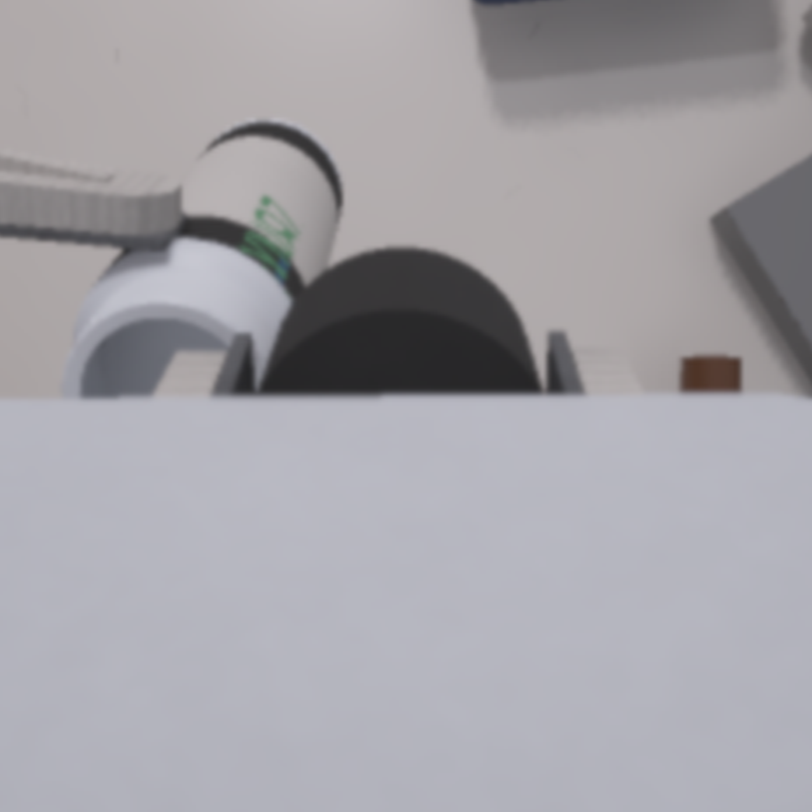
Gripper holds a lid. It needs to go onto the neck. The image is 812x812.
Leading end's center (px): (401, 373)
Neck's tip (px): (166, 399)
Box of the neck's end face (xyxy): [65, 303, 267, 490]
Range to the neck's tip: 13.7 cm
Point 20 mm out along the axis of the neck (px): (126, 480)
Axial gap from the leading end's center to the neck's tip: 4 mm
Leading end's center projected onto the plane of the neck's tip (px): (402, 360)

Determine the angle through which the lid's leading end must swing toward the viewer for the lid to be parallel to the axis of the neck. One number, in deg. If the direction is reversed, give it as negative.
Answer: 2

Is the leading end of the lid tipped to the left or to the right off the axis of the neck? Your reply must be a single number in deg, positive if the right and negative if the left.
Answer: 0

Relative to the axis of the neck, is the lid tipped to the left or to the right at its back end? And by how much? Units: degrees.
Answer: 0°

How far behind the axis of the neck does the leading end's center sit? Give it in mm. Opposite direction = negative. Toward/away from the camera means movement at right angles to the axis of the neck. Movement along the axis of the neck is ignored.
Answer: -12

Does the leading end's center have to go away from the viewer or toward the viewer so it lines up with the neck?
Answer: Away

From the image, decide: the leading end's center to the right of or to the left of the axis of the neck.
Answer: Right

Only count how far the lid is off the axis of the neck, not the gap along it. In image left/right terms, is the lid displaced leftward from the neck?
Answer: No
